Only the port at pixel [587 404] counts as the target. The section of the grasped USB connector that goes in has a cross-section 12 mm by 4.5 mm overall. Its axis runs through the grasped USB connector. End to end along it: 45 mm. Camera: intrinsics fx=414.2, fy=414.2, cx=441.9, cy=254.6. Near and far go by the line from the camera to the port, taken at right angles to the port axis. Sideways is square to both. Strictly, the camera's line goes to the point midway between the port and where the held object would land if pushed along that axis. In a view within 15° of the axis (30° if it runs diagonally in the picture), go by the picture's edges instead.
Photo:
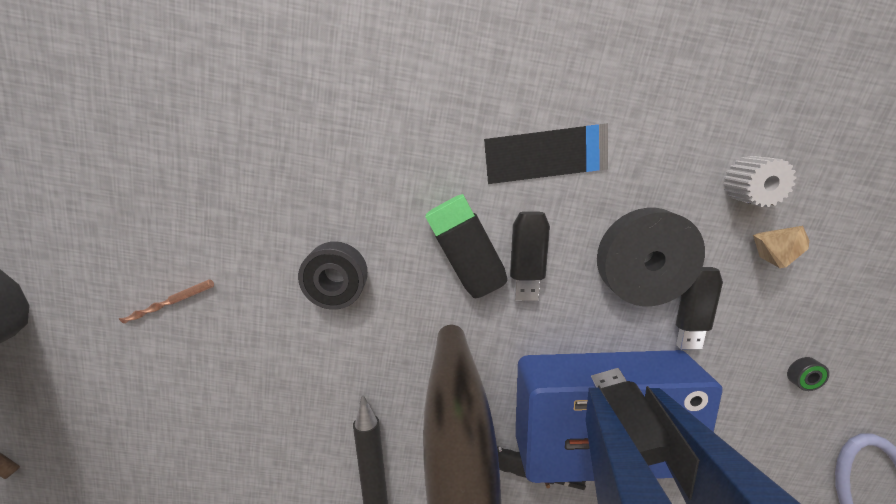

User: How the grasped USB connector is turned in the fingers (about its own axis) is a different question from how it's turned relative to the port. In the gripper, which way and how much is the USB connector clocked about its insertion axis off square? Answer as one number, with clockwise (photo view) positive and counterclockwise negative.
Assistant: -20°
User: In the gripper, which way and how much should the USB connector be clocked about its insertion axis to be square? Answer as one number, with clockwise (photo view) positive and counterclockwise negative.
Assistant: 20°
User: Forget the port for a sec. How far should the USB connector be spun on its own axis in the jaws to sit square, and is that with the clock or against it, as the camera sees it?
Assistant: 20 degrees with the clock
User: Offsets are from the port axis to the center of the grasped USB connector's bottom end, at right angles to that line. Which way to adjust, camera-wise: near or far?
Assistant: Far.
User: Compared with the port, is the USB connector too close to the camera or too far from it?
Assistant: Too close
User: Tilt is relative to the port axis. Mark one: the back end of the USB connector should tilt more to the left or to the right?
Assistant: right
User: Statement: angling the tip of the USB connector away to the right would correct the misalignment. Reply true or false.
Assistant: false
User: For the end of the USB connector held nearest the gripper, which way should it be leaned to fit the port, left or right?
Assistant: right
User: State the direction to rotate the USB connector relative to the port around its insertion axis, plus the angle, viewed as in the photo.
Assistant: clockwise, 20°
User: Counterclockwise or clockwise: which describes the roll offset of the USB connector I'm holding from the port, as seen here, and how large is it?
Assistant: Counterclockwise, 20°.
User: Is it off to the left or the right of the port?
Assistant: right
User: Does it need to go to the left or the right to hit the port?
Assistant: left
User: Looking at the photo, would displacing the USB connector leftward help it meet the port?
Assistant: Yes
